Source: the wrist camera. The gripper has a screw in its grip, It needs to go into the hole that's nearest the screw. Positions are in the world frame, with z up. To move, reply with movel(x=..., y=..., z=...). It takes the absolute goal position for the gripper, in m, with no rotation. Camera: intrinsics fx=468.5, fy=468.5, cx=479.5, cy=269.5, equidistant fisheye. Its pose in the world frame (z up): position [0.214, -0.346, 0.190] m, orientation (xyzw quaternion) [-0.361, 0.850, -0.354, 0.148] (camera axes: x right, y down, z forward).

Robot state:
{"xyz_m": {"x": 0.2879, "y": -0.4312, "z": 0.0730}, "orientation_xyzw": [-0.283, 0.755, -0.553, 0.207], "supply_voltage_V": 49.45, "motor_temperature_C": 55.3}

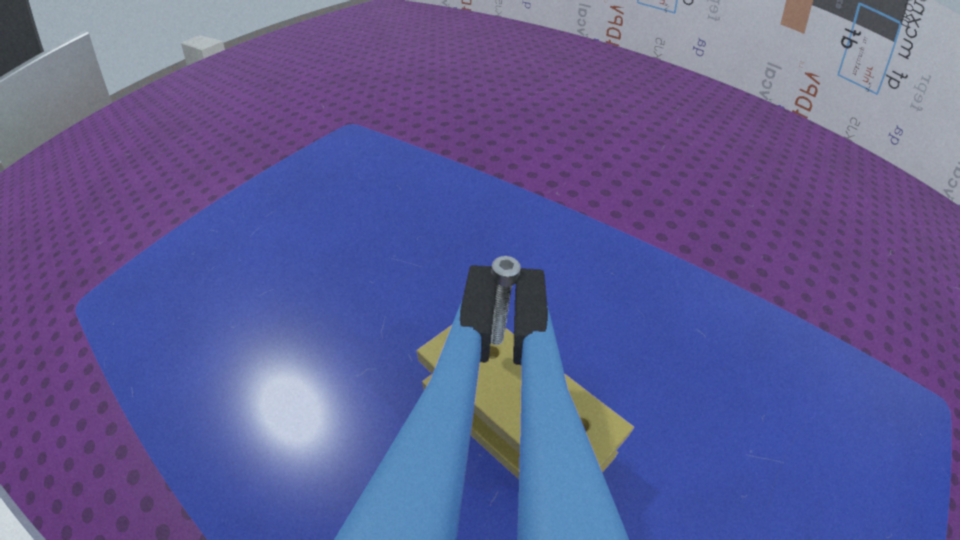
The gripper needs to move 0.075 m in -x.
movel(x=0.2129, y=-0.4312, z=0.0730)
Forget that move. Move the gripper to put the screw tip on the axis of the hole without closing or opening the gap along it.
movel(x=0.2895, y=-0.4309, z=0.0730)
